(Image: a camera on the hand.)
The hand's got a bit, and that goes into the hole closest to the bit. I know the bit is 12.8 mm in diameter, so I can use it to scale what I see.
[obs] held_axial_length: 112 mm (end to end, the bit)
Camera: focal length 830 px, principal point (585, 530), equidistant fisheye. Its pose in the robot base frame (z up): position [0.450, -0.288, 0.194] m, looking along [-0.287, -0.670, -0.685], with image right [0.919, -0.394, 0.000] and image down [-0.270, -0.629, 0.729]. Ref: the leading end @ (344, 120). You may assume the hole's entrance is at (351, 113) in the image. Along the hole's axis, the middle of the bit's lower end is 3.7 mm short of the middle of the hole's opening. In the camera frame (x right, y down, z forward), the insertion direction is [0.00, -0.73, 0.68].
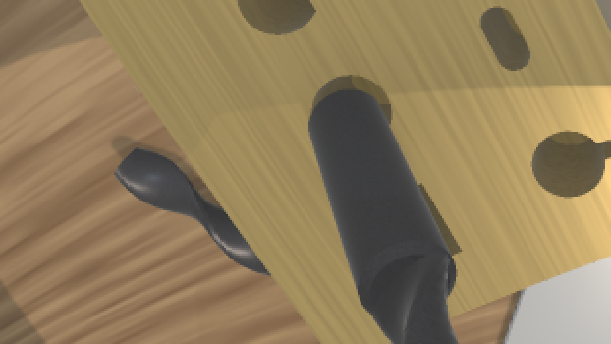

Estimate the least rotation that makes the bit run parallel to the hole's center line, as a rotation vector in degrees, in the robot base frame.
[-18, -16, 0]
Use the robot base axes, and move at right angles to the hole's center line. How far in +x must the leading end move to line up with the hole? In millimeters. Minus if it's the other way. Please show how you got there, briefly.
Move right ≈ 0.2 mm, along [0.92, -0.39, 0.00]
Move down in the image ≈ 0.1 mm, along [-0.39, -0.92, 0.00]
x: 0.2 × 0.92 + 0.1 × -0.39 = 0.1 mm
=> 0.1
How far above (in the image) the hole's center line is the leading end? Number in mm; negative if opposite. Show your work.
Leading end at (344, 120), hole at (351, 113)
Gap along the axis ≈ 3.7 mm
Pushed straight in, it lands at (349, 113)
Its miss has a component of 0.5 px up in the image
Scale that way ≈ 5.31 px/mm
Offset = 0.5 / 5.31 = 0.1 mm
=> 0.1
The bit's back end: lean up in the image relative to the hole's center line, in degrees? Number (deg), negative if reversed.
-9
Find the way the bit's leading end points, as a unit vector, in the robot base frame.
[-0.28, 0.30, -0.91]
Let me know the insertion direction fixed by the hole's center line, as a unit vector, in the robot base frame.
[0.00, 0.00, -1.00]
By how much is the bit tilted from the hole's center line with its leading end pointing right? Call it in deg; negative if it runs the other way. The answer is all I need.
-22
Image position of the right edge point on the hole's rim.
(391, 110)
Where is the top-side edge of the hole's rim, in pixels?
(346, 75)
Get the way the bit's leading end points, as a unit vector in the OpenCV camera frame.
[-0.37, -0.78, 0.51]
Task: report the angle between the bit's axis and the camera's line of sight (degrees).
27°
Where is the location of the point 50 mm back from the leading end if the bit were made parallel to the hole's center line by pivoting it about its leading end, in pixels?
(246, 257)
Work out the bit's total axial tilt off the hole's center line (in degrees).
24°
